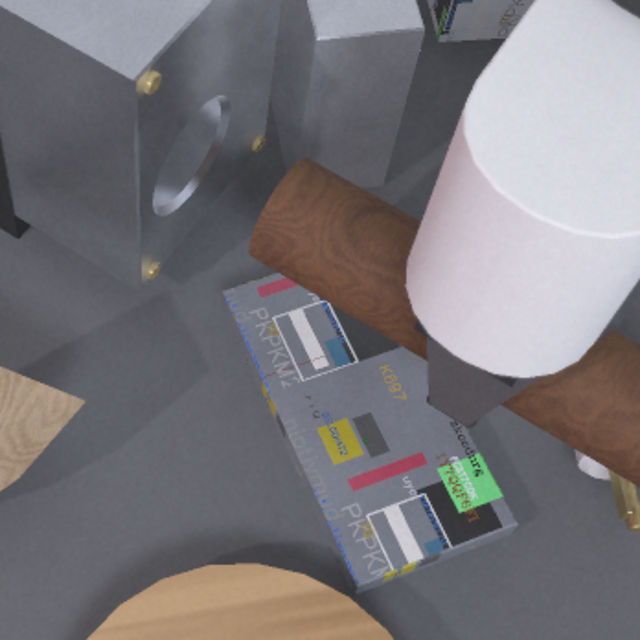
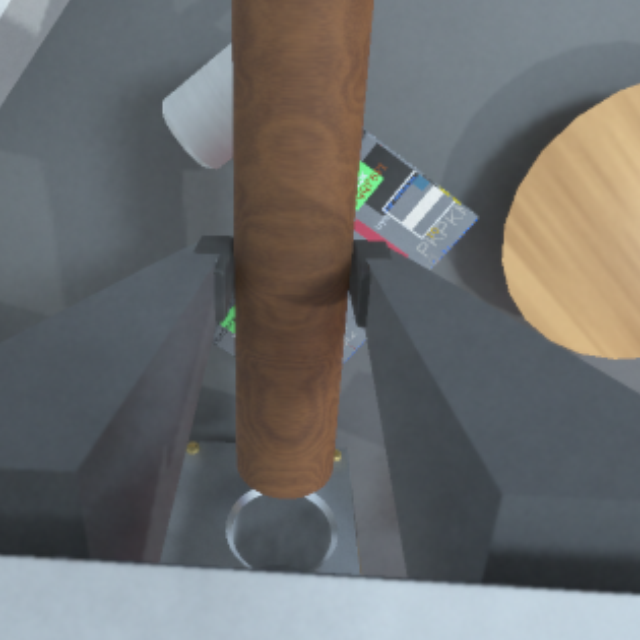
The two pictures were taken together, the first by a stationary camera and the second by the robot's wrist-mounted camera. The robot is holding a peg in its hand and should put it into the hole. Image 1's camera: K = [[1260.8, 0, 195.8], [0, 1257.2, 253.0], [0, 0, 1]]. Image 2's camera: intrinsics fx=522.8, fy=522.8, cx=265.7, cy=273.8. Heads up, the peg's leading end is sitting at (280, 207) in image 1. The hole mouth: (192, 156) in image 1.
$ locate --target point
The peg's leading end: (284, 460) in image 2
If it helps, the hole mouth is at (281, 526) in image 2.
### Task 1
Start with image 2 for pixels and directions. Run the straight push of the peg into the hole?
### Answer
Yes. It's lined up and straight, so slide it straight in.
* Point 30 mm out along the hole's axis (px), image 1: (285, 210)
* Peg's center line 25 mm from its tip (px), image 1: (361, 254)
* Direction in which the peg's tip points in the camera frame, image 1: [-0.82, -0.50, 0.28]
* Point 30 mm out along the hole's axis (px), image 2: (284, 456)
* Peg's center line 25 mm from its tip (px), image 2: (287, 394)
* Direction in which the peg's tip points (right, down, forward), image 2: [-0.02, 0.91, 0.40]
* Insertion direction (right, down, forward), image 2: [-0.01, 0.92, 0.40]
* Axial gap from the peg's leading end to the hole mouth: 28.4 mm
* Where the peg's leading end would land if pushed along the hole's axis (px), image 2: (282, 526)
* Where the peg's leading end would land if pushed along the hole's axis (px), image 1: (192, 157)
